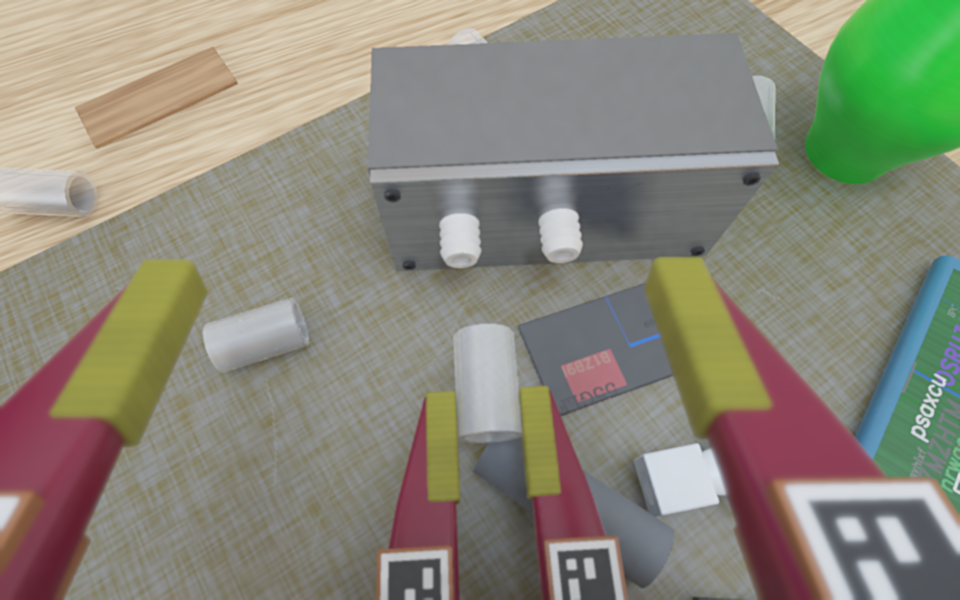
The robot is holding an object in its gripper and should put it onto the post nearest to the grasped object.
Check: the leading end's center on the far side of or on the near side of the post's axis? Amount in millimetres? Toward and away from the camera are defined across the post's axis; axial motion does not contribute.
near side, 4 mm

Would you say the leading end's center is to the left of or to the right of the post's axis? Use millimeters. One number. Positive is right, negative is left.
+5

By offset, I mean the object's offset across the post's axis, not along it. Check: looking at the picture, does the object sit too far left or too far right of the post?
Too far right
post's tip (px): (461, 260)
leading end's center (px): (483, 334)
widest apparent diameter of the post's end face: 31 px
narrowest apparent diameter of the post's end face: 15 px
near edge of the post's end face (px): (460, 252)
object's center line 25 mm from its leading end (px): (489, 423)
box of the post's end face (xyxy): [445, 252, 476, 267]
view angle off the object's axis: 69°
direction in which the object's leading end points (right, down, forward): [-0.06, -0.91, 0.41]
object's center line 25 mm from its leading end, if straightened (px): (489, 423)
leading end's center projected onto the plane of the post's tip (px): (478, 253)
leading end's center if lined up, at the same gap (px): (465, 340)
